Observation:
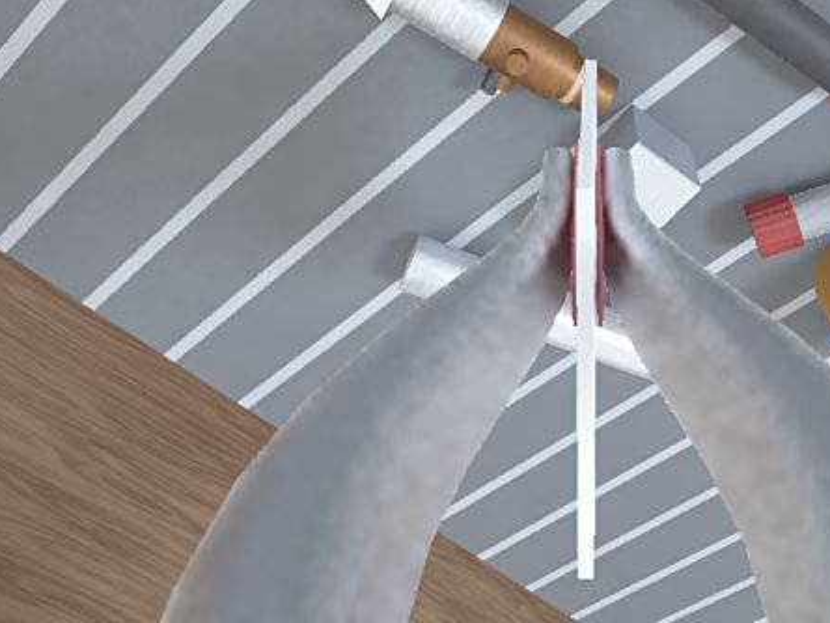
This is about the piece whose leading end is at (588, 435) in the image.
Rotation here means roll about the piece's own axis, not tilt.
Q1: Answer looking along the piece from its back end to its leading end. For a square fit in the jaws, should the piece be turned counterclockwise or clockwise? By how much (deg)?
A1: 1° counterclockwise
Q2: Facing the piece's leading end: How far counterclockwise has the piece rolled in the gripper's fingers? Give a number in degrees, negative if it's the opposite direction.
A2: 1
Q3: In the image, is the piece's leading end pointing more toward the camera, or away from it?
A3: away
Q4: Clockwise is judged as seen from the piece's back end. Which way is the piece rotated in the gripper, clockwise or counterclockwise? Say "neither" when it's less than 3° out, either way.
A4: neither
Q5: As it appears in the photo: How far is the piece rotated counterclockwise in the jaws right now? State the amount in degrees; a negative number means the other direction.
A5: -1
